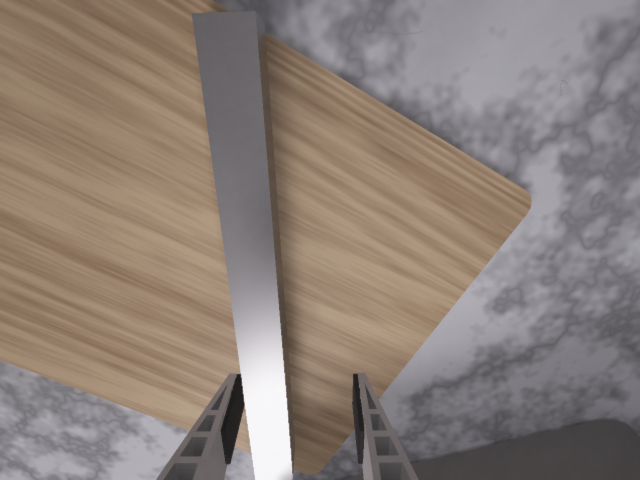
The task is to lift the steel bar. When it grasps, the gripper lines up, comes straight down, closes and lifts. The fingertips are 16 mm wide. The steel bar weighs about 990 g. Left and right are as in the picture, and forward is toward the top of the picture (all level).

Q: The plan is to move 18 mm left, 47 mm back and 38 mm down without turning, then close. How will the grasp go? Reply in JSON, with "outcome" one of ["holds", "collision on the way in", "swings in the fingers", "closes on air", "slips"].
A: {"outcome": "closes on air"}
